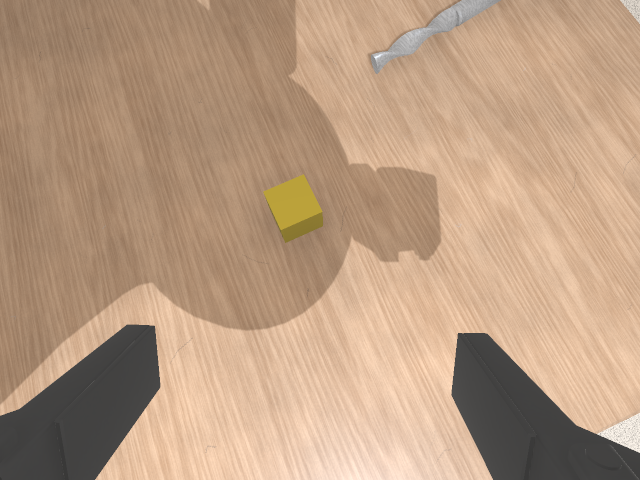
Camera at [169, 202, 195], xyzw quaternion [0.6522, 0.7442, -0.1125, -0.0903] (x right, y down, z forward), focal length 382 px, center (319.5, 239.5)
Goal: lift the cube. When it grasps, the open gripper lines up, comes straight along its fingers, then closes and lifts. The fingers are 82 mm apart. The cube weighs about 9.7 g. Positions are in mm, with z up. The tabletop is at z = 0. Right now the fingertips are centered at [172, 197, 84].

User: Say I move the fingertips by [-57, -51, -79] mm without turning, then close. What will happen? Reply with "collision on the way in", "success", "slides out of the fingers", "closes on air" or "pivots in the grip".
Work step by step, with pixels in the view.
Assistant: Open fingertips: [153, 229] and [309, 232]
Their height above the table: 6 mm
Way in: a finger hits the cube at [309, 218].
Answer: collision on the way in

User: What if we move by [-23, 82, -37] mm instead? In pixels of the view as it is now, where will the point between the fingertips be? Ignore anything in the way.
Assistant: [536, 326]

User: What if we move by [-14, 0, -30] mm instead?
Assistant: [314, 318]

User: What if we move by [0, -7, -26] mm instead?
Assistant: [289, 356]

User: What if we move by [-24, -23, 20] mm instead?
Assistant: [222, 247]
